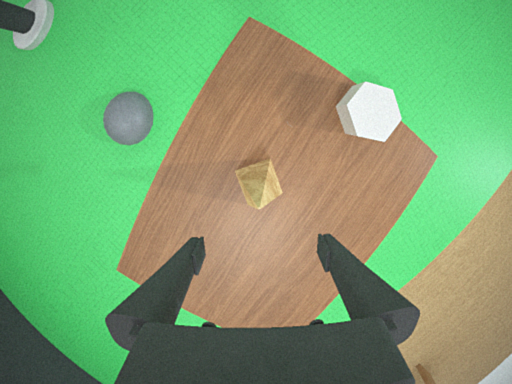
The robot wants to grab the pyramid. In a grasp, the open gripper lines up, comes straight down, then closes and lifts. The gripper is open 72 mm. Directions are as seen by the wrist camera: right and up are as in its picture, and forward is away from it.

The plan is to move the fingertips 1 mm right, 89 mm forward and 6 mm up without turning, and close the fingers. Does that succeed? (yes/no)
no

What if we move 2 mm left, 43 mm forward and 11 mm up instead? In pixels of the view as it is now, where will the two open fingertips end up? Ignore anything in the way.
(212, 221) and (302, 219)

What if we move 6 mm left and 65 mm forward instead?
(212, 230) and (293, 229)
